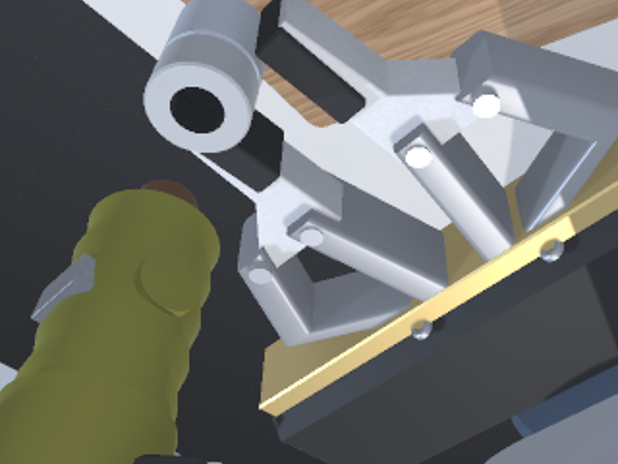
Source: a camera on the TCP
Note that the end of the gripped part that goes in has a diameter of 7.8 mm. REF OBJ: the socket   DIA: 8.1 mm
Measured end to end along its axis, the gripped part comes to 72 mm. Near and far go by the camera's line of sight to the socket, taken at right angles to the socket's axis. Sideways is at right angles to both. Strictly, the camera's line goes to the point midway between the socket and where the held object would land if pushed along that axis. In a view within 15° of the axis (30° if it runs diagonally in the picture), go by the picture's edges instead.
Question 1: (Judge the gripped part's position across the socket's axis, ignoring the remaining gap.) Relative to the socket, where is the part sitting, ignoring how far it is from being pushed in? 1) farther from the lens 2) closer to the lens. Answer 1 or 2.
1
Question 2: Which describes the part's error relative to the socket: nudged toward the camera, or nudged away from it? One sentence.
It's nudged away from the camera.
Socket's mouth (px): [197, 110]
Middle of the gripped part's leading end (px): [168, 202]
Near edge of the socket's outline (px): [205, 89]
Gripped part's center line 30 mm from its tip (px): [103, 383]
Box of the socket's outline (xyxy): [169, 86, 224, 133]
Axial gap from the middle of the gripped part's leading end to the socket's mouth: 20.2 mm
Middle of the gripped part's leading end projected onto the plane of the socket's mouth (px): [198, 117]
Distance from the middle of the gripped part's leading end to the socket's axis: 1.1 mm
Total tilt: 0°
